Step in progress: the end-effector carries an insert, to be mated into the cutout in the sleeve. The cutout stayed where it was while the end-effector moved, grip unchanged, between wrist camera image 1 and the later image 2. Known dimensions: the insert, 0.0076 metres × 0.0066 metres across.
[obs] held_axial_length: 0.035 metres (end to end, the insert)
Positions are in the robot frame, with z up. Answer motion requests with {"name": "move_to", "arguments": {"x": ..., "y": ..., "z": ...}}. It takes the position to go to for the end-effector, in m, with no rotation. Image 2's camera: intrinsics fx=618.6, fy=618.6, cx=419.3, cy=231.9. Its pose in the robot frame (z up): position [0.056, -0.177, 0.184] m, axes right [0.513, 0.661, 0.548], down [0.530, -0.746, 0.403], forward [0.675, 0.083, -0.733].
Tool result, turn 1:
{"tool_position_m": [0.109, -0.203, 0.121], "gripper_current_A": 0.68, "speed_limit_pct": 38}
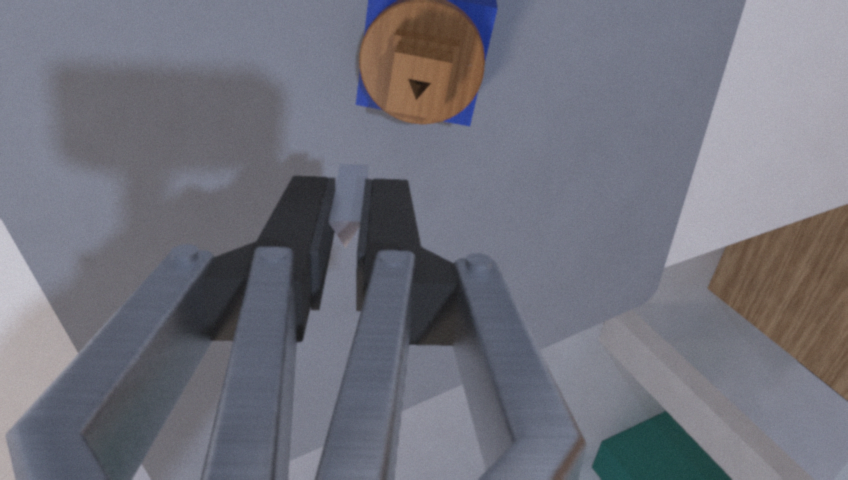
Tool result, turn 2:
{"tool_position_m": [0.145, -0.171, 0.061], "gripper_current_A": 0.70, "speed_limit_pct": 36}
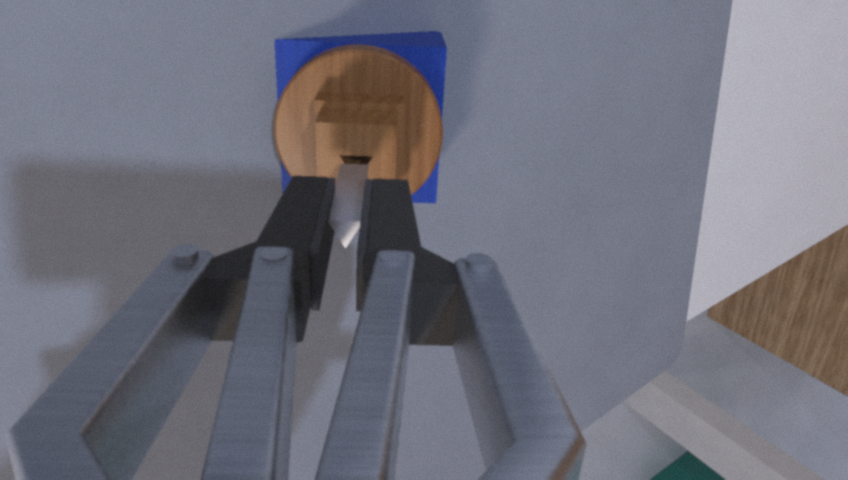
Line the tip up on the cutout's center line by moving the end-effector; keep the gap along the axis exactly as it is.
{"name": "move_to", "arguments": {"x": 0.145, "y": -0.171, "z": 0.061}}
